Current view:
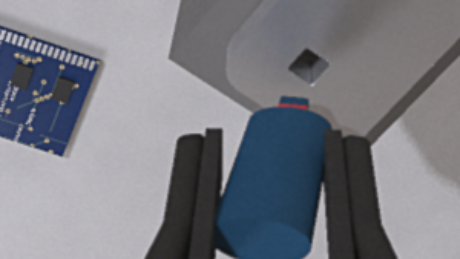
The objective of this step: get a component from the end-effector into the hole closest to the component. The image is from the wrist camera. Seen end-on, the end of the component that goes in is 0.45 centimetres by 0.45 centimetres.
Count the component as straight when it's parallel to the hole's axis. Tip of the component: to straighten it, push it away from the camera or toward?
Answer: Toward
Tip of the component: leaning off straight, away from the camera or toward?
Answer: Away
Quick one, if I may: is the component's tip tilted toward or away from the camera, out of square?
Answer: Away
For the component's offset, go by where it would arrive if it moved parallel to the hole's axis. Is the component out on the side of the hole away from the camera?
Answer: Yes
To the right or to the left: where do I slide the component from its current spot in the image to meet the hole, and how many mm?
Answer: To the right, 2.4 mm
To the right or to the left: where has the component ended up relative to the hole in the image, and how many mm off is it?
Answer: To the left, 2.4 mm
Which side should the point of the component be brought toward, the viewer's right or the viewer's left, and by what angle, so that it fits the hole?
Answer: The viewer's left, 8°
